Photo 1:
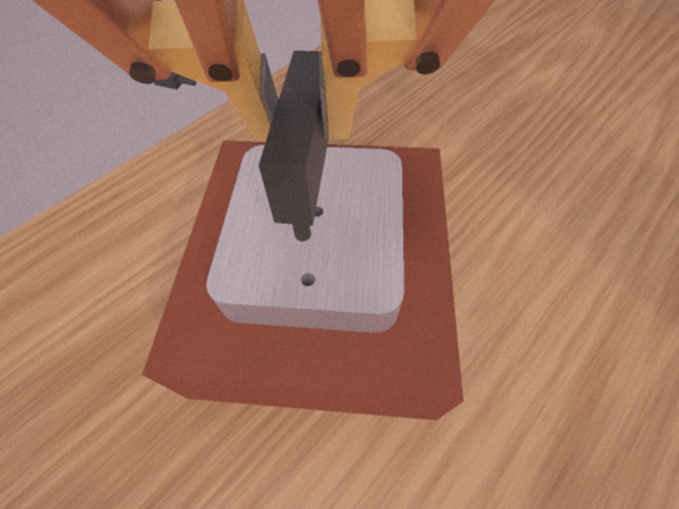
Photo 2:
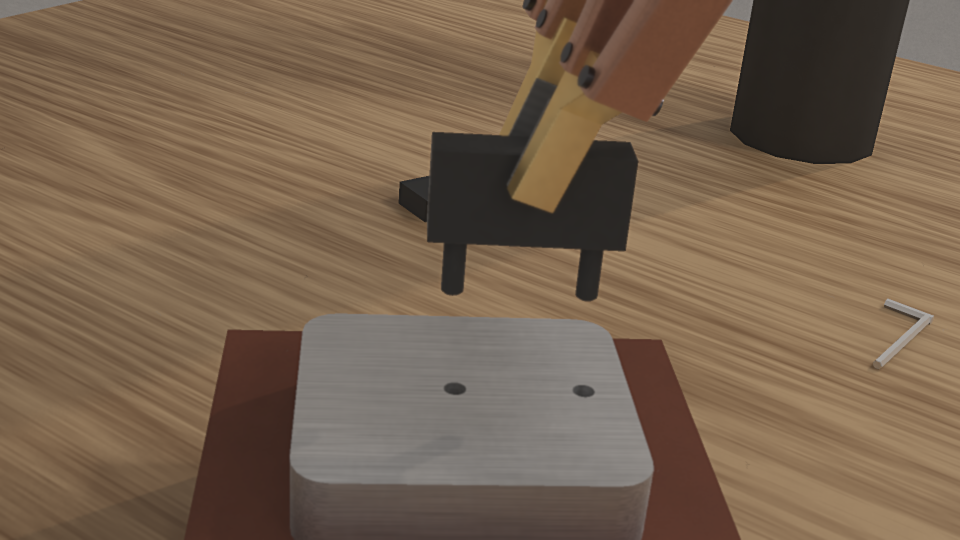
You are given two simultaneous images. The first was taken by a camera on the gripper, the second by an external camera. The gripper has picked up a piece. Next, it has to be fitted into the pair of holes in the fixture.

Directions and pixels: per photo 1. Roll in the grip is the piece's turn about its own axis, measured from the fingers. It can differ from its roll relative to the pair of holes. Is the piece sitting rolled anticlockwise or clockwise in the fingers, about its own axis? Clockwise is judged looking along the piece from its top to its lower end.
clockwise

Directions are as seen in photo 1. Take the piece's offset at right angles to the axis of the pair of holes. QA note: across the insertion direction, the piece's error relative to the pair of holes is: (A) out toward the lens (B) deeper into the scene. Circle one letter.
B

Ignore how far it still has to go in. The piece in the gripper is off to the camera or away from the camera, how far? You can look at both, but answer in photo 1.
Away from the camera, 2.0 mm.

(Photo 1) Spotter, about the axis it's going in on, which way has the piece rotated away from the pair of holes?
Clockwise

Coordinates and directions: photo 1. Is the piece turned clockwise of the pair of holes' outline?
Yes.
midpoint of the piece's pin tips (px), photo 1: x=310, y=196
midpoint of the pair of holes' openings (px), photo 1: x=312, y=243
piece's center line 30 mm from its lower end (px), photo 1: x=301, y=127
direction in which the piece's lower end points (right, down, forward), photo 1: [0.03, 0.53, 0.84]
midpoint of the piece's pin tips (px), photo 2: x=519, y=294
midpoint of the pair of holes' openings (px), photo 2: x=519, y=389
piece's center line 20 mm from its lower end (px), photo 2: x=526, y=219
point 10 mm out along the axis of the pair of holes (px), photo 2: x=523, y=356
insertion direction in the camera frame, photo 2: [-0.07, 0.88, 0.46]
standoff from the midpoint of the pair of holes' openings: 26.9 mm
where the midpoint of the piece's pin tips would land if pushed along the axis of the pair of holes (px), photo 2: x=510, y=387
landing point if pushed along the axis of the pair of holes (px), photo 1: x=315, y=239
